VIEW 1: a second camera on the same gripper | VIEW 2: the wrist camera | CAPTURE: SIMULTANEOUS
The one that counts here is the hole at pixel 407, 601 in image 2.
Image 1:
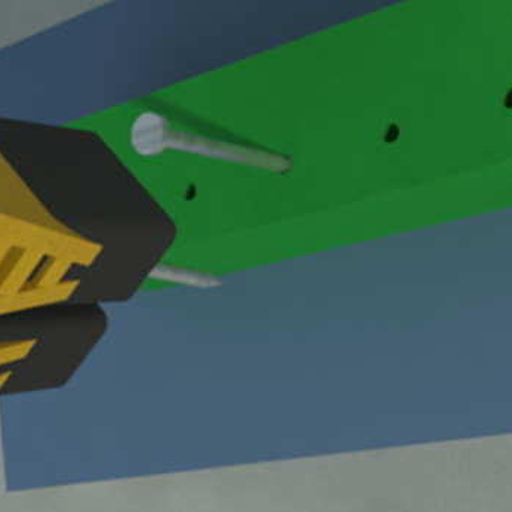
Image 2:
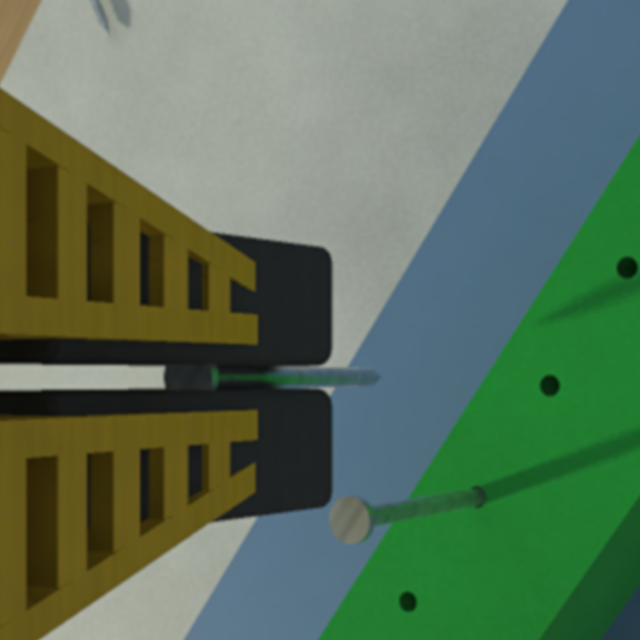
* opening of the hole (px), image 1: (390, 132)
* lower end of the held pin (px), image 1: (222, 282)
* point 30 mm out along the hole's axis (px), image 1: (236, 86)
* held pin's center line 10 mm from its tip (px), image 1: (162, 270)
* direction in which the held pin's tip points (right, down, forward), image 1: [0.66, 0.15, 0.74]
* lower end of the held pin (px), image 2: (380, 377)
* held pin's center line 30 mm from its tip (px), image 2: (242, 377)
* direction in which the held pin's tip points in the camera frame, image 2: [0.33, 0.00, 0.94]
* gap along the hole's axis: 7.3 mm
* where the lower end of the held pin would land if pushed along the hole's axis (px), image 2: (414, 377)
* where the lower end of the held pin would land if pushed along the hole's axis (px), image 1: (258, 285)
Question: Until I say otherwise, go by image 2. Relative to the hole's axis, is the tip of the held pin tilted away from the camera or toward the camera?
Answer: away
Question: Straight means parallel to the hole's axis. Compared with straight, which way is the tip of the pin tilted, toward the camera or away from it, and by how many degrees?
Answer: Away from the camera, 8°
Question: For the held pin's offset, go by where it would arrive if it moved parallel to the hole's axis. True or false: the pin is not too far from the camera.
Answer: True
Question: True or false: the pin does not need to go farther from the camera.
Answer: False
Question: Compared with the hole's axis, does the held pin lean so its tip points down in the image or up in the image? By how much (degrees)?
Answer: up, 1°
